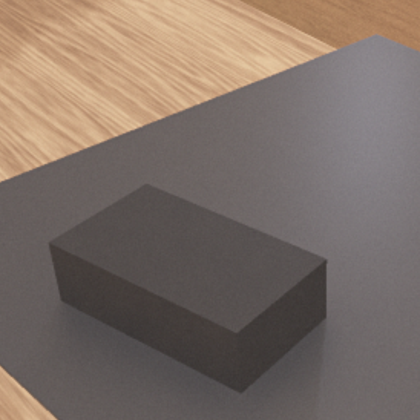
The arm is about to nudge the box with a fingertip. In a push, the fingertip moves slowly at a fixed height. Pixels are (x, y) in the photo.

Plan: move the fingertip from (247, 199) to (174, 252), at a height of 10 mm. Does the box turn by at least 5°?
Yes.
